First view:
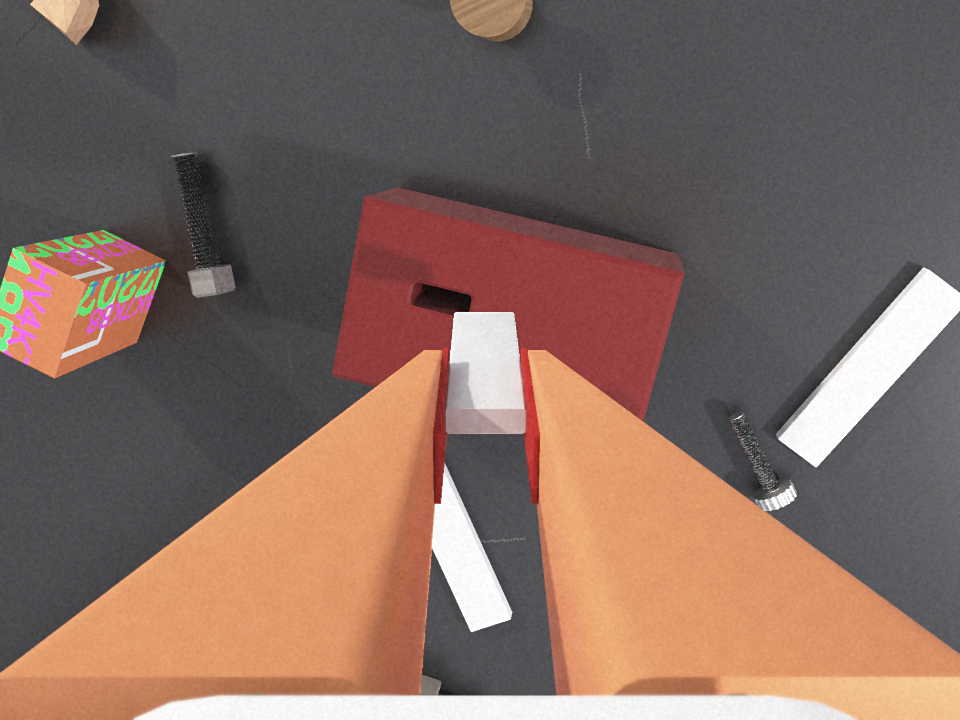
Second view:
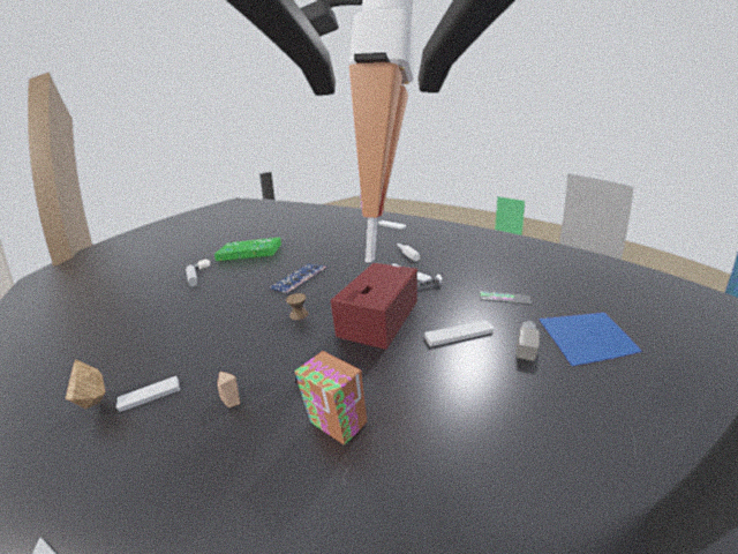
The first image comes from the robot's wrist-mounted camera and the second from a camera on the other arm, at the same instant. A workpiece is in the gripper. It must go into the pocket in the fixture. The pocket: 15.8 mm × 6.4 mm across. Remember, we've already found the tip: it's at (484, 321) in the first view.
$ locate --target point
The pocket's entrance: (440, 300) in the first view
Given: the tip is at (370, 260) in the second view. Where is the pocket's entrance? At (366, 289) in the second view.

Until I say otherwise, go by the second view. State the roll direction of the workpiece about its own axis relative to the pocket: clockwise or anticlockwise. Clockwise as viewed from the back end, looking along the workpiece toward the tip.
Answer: Anticlockwise
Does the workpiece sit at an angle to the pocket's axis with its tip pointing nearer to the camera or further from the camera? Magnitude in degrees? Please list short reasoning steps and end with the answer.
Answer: If it were straight, the workpiece would be seen about 69° from end-on
It's seen about 76° from end-on
Its back end leans 76 - 69 = 7° further from the camera, so its tip points nearer to the camera
Answer: Nearer, 7 degrees
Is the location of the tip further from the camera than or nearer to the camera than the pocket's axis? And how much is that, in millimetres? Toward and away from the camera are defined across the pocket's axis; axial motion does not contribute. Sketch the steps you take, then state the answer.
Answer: The second view: tip at (370, 260), pocket at (366, 289)
The first view: tip at (484, 321), pocket at (440, 300)
Let g be the gap along the axis, d the offset away from the second view's camera, and s the offset to the right in the second view
s ≈ 4.7 mm
In the second view it looks 25.3 mm out along the axis: 0.89 g + 0.46 d = 25.3
In the first view it looks -4.4 mm out along the axis: 0.26 g - 0.86 d + 0.45 s = -4.4
Solving: g = 21.2 mm, d = 14.0 mm
Answer: Further, 14.0 mm
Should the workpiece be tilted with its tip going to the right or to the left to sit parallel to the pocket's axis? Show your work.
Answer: Tip at (370, 260)
30 mm back along its center line: (372, 226)
If it were straight, that would be at (368, 227)
The difference has a component of 4.3 px to the right
At about 1.18 px/mm, that's 4.3 / 1.18 = 3.6 mm
Its back end leans asin(3.6 / 30) = 7° that way, so its tip points to the left
Answer: Right
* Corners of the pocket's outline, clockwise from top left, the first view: (413, 281), (472, 296), (466, 319), (408, 305)
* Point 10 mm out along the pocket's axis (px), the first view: (432, 307)
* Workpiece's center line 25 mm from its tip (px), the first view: (484, 354)
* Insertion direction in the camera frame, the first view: [0.15, -0.23, 0.96]
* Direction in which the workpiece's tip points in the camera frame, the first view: [0.00, -0.32, 0.95]
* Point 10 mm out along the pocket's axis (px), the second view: (365, 279)
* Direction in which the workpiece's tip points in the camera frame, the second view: [-0.07, 0.95, 0.30]
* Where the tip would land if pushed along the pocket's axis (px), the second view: (371, 282)
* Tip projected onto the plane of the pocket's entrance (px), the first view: (496, 305)
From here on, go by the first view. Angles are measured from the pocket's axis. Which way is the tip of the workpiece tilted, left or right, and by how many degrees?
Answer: Left, 9 degrees
